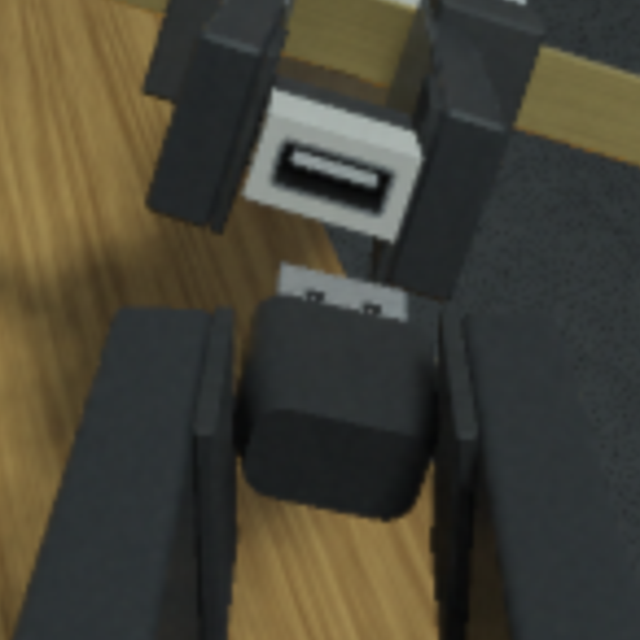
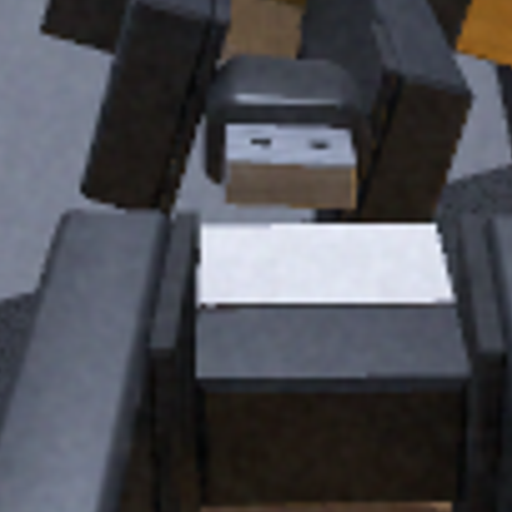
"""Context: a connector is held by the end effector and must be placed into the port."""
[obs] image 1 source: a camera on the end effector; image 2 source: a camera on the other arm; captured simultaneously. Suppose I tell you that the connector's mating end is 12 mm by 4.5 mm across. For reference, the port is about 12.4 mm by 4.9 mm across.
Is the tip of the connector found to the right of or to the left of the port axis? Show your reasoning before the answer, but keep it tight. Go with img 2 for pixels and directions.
Tip at (290, 185), port at (318, 283)
Gap along the axis ≈ 28.2 mm
Pushed straight in, it lands at (299, 331)
Its miss has a component of 22.2 px to the left
Scale that way ≈ 13.12 px/mm
Offset = 22.2 / 13.12 = 1.7 mm
=> Left

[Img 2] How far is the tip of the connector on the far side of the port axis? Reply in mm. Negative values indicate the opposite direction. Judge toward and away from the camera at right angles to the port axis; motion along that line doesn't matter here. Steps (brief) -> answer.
Img 2: tip at (290, 185), port at (318, 283)
Img 1: tip at (337, 297), port at (332, 177)
Let g be the gap along the axis, d the offset away from img 2's camera, and s the offset to the right in img 2
s ≈ -1.7 mm
In img 2 it looks 9.2 mm out along the axis: 0.46 g - 0.89 d - 0.01 s = 9.2
In img 1 it looks 11.4 mm out along the axis: 0.25 g + 0.88 d - 0.41 s = 11.4
Solving: g = 28.1 mm, d = 4.2 mm
=> 4.2

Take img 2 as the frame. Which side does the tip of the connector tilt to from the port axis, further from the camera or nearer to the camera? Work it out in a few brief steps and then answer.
Tip at (290, 185)
30 mm back along its center line: (281, 98)
If it were straight, that would be at (283, 72)
The difference has a component of 25.4 px further from the camera
At about 8.68 px/mm, that's 25.4 / 8.68 = 2.9 mm
Its back end leans asin(2.9 / 30) = 6° that way, so its tip points nearer to the camera
=> Nearer

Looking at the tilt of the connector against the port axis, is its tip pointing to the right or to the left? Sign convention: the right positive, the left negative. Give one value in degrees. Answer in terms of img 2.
1

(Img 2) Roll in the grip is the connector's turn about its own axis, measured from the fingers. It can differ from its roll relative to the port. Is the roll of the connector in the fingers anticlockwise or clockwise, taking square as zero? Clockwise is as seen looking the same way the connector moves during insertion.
Clockwise

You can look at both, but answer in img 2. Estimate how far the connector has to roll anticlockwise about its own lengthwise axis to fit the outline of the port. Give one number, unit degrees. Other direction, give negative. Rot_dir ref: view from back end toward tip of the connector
-3

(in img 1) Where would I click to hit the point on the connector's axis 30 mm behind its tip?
(335, 455)

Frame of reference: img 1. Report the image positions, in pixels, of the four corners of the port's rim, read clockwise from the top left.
(285, 141), (392, 173), (379, 214), (272, 182)

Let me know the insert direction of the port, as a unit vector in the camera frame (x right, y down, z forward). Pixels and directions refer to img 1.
[-0.04, -0.12, 0.99]

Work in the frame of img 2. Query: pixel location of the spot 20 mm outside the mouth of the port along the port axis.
(309, 179)

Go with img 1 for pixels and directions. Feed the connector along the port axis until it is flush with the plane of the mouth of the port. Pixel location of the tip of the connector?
(333, 216)

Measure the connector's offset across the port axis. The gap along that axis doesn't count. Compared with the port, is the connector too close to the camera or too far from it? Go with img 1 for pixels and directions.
Too far

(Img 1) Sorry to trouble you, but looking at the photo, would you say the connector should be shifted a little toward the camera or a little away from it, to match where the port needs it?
toward

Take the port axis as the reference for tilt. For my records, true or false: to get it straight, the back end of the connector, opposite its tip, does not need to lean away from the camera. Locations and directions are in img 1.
True
